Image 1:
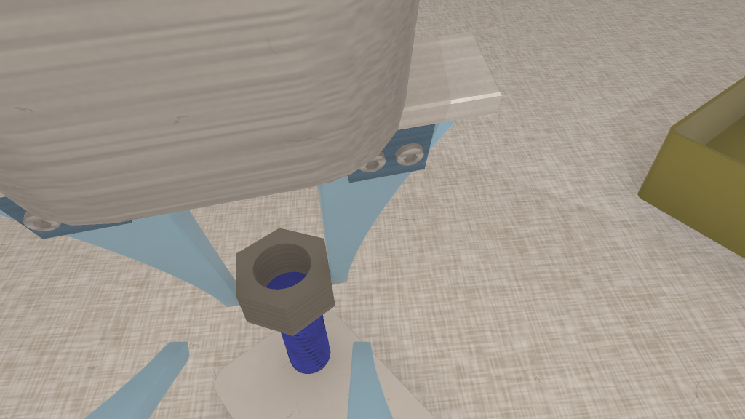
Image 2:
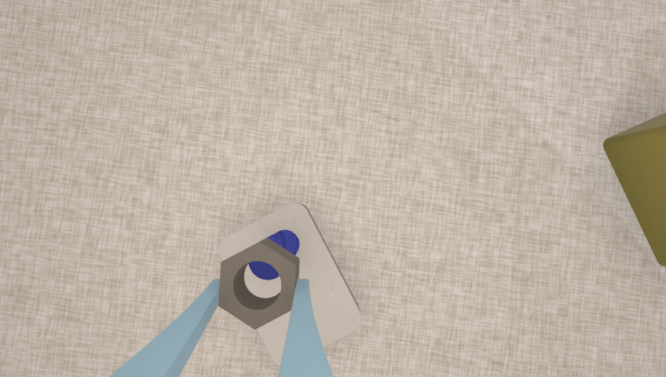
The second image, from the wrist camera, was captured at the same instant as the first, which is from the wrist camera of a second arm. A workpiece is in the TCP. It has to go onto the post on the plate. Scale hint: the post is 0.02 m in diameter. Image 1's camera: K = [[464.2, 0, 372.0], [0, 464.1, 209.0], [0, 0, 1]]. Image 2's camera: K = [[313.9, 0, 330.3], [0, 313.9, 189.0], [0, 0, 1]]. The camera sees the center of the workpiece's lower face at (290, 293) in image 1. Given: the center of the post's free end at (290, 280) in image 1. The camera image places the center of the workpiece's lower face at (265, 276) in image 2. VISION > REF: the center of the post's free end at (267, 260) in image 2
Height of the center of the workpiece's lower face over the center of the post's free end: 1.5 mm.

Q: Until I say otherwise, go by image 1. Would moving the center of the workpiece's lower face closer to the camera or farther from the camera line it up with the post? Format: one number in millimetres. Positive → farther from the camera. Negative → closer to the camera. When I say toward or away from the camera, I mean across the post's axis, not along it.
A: 7
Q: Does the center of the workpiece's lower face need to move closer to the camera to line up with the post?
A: No
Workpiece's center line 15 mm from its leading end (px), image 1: (283, 268)
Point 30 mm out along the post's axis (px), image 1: (276, 227)
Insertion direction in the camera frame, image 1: [0.03, 0.71, 0.70]
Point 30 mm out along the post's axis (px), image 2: (252, 274)
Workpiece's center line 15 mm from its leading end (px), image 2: (258, 284)
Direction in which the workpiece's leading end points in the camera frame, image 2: [0.00, 0.05, 1.00]
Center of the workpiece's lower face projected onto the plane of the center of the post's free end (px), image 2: (266, 275)
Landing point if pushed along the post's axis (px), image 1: (290, 295)
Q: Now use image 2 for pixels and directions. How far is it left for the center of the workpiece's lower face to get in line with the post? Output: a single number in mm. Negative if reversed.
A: -1
